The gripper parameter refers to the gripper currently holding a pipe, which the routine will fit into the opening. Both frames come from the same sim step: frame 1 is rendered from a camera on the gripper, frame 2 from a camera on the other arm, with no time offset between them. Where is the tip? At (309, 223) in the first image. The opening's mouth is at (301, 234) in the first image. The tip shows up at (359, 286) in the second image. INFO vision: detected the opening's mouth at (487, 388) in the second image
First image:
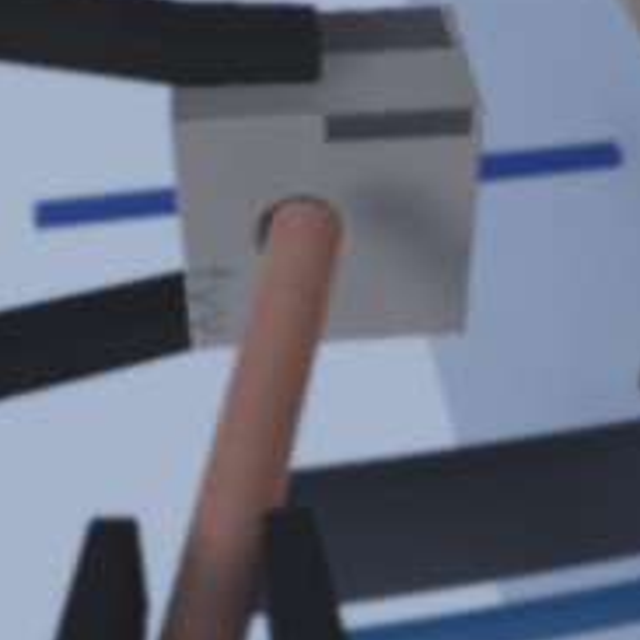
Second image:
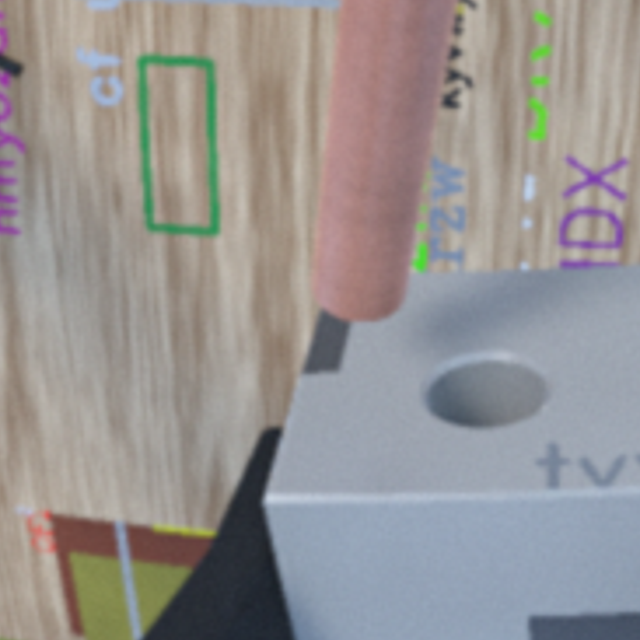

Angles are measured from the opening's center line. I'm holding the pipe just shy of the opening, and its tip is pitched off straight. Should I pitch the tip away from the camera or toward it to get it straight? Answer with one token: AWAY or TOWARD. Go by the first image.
AWAY
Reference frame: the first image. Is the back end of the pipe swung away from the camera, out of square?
Yes
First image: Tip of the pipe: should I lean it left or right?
Left.
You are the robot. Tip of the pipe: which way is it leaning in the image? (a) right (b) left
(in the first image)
a
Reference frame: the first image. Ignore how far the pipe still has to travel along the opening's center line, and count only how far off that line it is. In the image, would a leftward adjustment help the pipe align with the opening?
Yes
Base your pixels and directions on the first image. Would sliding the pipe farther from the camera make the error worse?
No
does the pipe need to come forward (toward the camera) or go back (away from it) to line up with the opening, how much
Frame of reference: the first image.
back, 12 mm
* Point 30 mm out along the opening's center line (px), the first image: (317, 384)
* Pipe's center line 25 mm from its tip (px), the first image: (268, 386)
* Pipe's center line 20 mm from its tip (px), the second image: (380, 132)
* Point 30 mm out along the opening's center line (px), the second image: (466, 118)
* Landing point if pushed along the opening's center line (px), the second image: (373, 388)
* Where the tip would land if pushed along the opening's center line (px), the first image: (303, 167)
